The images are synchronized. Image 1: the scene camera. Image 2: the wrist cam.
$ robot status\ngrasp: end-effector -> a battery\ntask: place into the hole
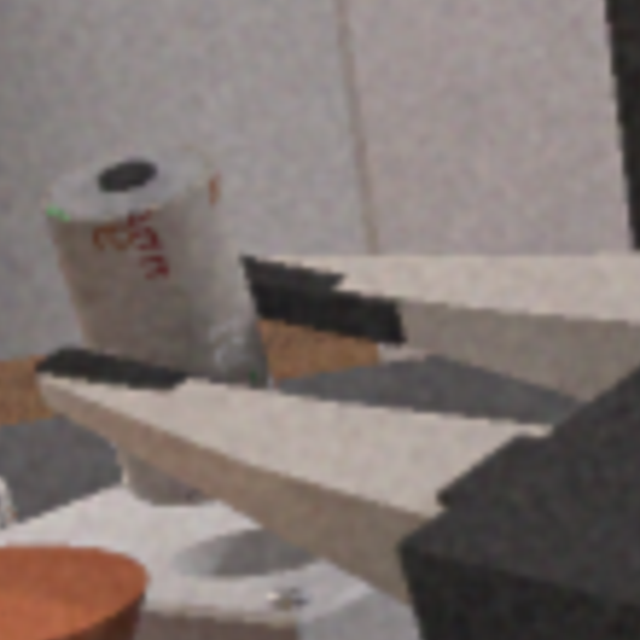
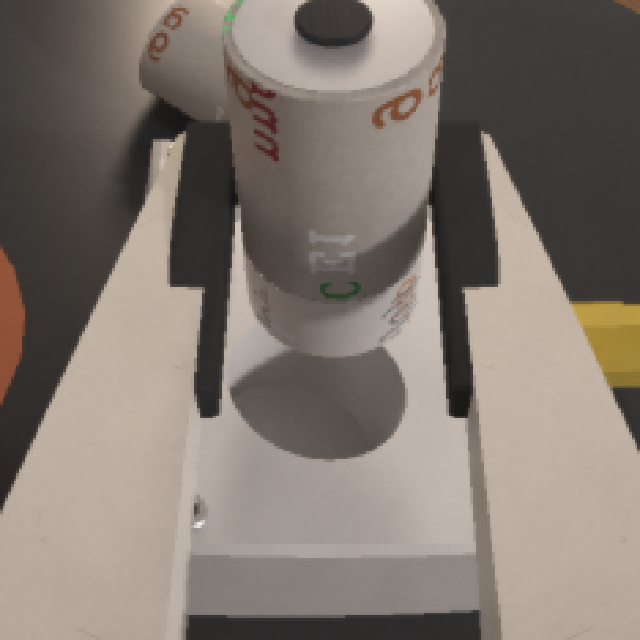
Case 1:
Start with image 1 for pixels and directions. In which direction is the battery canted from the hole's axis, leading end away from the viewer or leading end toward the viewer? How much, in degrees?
13° away
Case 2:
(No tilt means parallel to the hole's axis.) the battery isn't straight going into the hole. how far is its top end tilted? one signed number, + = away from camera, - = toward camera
-13°
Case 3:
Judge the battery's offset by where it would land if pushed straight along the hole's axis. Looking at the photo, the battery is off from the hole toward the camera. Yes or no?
No
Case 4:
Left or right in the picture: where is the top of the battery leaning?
Left
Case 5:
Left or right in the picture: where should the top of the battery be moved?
Right
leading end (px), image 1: x=209, y=466
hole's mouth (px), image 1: x=261, y=551
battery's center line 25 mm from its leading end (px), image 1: x=169, y=326
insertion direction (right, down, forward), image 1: [0.08, 0.97, 0.25]
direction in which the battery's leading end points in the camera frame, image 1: [0.13, 0.87, 0.47]
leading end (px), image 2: x=333, y=286
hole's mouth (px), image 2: x=317, y=382
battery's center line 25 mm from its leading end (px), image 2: x=333, y=173
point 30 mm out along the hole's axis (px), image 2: x=366, y=252
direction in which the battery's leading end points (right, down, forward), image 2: [0.00, 0.75, 0.66]
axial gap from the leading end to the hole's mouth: 0.013 m
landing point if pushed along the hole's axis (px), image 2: x=314, y=339
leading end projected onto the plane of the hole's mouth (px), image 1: x=221, y=546
